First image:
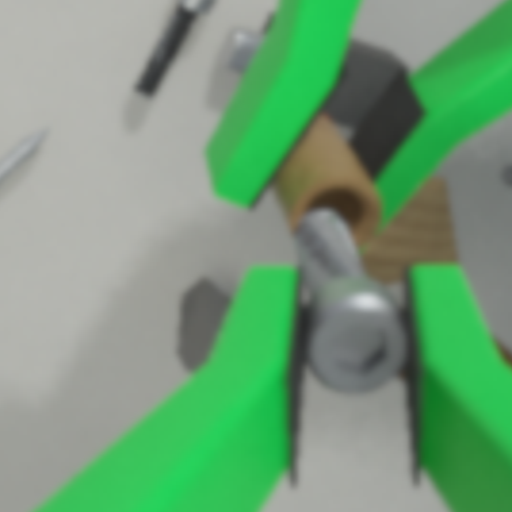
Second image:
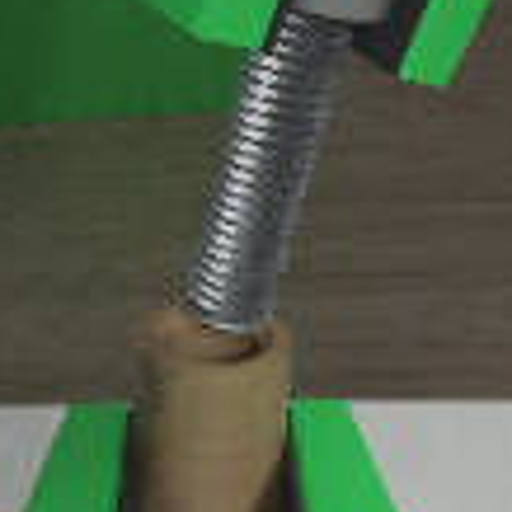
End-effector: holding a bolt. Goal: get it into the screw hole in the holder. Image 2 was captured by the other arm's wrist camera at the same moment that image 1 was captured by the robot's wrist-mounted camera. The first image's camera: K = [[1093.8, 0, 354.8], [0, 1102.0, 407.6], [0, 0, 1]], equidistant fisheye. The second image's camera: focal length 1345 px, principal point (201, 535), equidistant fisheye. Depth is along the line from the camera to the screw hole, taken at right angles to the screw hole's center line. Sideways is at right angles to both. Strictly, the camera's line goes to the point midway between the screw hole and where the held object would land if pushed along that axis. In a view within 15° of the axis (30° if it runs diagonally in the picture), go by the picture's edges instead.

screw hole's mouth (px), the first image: (336, 218)
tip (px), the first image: (319, 236)
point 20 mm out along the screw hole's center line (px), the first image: (377, 293)
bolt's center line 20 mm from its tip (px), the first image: (338, 289)
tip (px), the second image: (226, 310)
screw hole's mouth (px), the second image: (211, 335)
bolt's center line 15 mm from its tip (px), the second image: (266, 162)
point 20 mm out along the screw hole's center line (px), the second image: (215, 118)
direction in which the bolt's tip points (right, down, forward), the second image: [-0.22, 0.74, 0.63]
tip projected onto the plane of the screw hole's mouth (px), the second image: (225, 319)
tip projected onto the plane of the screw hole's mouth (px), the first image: (318, 233)
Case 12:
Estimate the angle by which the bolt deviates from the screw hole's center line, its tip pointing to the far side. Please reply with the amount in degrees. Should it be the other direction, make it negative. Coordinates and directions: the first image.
+12.6
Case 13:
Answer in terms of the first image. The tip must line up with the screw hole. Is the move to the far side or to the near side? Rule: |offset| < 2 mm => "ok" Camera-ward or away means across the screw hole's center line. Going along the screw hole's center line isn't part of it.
ok
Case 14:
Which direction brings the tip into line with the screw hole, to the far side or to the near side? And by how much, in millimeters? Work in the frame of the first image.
0.7 mm to the near side
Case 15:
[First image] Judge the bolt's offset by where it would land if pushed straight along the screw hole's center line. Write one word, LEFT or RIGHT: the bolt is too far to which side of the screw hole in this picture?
LEFT
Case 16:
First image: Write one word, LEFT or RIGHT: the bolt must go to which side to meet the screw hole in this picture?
RIGHT
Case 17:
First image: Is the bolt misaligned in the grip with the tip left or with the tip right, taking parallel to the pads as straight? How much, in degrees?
8.3° left
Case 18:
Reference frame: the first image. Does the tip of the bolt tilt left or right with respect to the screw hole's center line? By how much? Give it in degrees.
2.6° right
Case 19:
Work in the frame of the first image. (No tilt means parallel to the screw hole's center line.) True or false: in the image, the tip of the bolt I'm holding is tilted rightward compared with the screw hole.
True
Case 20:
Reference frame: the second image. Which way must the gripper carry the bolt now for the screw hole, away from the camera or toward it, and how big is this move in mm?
Toward the camera, 3.1 mm.
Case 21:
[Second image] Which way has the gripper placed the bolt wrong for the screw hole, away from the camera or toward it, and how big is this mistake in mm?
Away from the camera, 3.1 mm.
